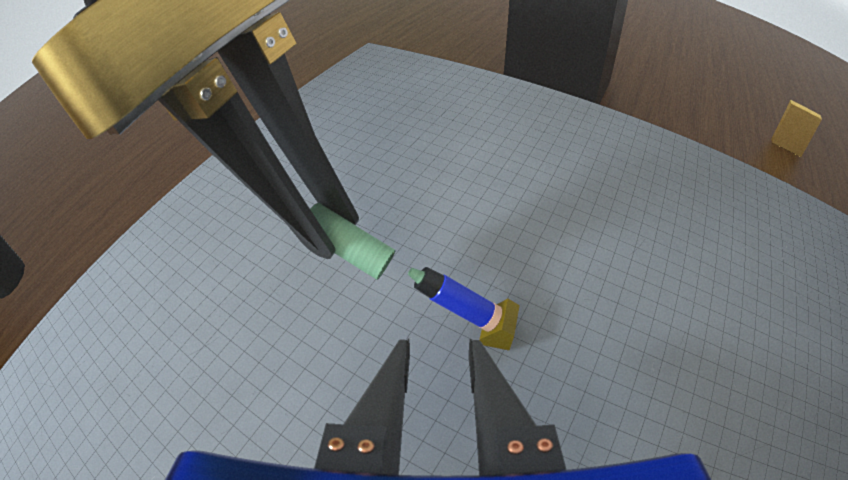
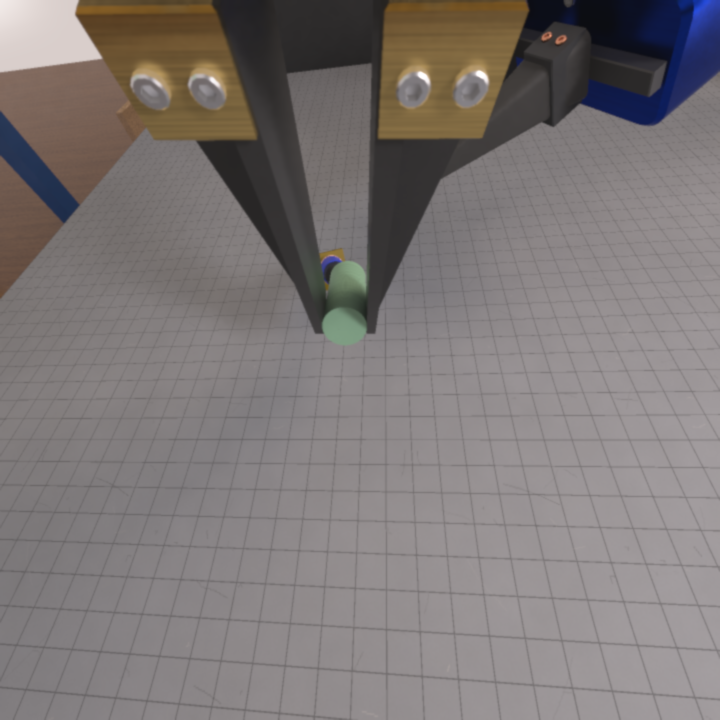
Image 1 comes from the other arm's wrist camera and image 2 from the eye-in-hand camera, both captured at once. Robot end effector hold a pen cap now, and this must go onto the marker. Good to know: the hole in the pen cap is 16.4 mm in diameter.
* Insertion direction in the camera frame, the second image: [-0.13, -0.38, 0.92]
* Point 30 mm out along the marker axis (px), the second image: (342,285)
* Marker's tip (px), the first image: (410,271)
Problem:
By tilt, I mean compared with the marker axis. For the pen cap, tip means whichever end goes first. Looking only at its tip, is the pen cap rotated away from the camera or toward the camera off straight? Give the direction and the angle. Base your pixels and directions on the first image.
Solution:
Toward the camera, 18°
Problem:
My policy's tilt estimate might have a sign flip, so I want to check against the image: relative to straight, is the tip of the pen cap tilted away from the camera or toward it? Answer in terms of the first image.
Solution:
The tip is tilted toward the camera.
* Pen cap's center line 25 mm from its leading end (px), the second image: (346,299)
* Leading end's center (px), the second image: (348,277)
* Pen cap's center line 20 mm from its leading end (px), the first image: (355,245)
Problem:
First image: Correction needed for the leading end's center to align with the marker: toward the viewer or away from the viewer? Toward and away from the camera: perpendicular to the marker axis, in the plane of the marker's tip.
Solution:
Away
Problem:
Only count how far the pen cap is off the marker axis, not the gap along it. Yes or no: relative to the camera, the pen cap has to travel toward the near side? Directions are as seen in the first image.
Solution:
No
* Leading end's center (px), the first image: (386,265)
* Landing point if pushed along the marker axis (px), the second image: (345,274)
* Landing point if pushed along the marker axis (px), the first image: (408,277)
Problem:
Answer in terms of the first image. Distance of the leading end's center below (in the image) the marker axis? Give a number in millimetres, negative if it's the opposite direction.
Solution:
3.6
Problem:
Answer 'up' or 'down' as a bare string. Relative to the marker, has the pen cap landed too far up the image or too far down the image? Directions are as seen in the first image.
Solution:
down
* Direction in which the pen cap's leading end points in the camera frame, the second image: [0.01, -0.62, 0.78]
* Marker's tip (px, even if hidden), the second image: (338,277)
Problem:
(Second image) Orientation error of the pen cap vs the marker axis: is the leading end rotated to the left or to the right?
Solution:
Right
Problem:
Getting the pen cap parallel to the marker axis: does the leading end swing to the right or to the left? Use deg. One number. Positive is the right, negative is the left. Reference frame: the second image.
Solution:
-8
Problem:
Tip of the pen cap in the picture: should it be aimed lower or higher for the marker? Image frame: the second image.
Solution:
lower
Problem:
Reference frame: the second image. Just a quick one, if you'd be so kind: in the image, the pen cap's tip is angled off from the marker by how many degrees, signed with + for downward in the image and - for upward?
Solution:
-16°
